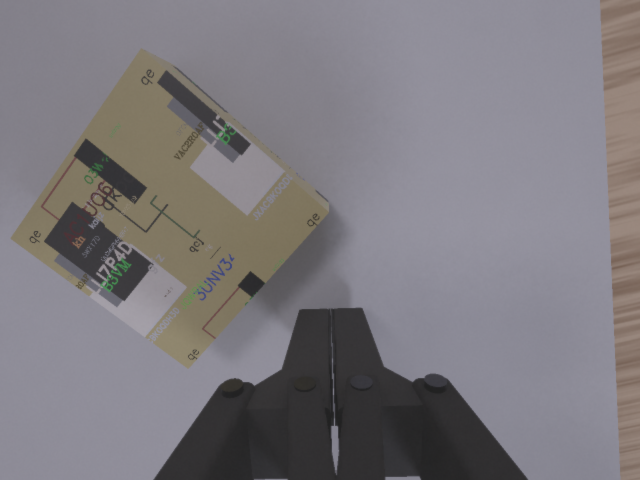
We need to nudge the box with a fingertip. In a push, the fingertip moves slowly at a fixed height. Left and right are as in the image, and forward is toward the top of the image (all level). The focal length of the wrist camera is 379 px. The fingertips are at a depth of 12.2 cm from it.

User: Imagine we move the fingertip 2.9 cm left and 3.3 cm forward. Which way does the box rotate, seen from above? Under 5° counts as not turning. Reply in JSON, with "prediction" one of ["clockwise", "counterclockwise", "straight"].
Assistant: {"prediction": "counterclockwise"}
